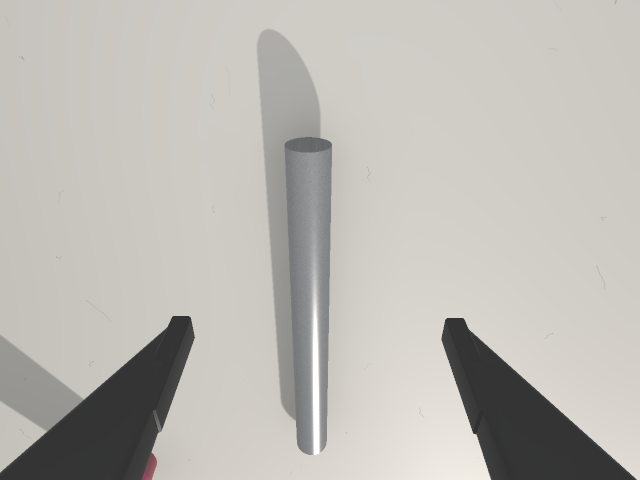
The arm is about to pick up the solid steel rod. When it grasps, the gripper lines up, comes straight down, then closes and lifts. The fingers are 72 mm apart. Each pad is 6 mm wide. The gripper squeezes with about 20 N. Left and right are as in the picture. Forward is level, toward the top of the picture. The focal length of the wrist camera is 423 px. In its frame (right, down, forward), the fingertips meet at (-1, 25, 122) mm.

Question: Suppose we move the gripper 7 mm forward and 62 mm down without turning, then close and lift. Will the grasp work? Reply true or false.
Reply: false
